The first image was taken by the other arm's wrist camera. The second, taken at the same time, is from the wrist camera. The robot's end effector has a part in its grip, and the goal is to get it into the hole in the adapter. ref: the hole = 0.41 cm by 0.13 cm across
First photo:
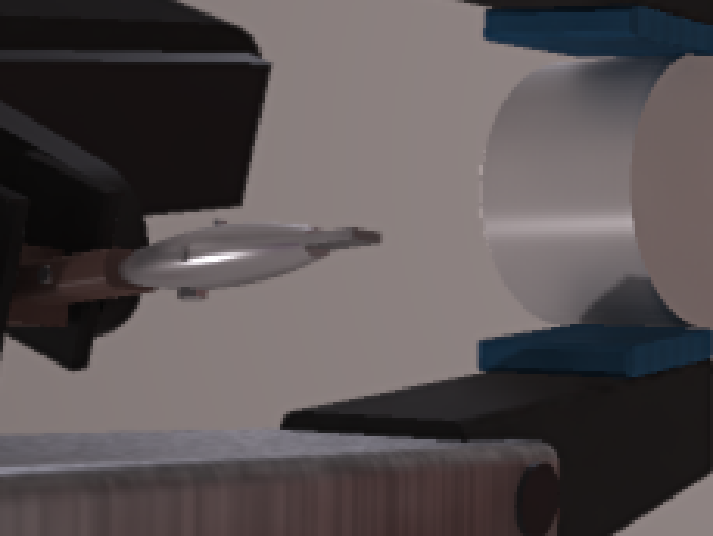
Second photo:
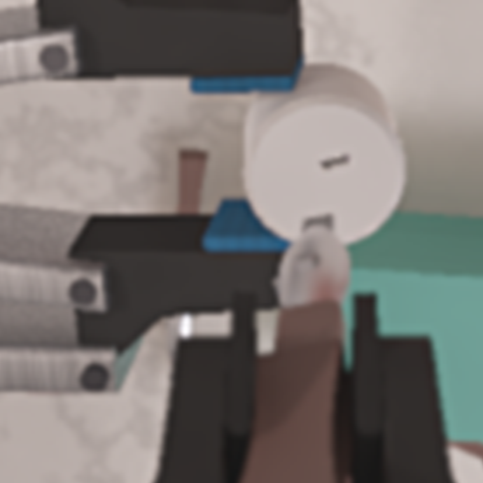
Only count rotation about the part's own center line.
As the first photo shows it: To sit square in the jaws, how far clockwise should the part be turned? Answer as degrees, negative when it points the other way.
-13
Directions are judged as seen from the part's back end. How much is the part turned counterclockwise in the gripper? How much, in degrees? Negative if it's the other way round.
13
